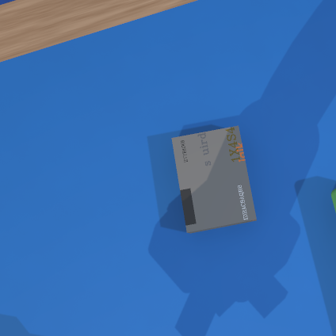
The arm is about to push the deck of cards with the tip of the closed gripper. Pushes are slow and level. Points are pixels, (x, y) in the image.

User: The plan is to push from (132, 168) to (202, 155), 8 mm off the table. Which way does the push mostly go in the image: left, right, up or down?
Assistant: right

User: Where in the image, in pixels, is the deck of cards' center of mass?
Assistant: (214, 179)

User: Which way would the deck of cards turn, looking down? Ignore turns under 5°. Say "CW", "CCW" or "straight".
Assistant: CW
